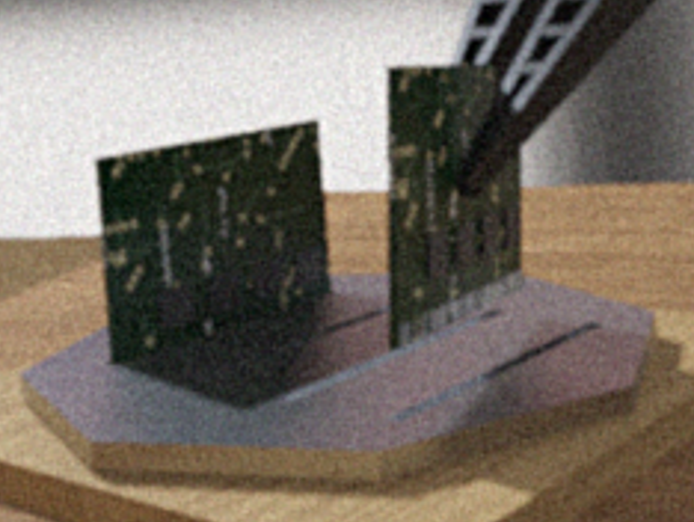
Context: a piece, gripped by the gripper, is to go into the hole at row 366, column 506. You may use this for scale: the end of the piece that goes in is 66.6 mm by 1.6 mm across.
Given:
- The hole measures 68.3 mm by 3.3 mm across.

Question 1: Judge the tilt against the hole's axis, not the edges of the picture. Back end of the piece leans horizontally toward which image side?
Right
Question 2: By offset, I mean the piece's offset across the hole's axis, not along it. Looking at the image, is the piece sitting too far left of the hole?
Yes
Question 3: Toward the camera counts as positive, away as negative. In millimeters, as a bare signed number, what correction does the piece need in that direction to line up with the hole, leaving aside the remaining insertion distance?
5.3
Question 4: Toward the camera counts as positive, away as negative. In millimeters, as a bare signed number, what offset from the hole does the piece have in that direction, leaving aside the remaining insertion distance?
-5.3
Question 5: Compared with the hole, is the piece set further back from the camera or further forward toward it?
Further back
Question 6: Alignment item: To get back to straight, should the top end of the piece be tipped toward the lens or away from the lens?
The top end should be tipped 3° toward the lens.
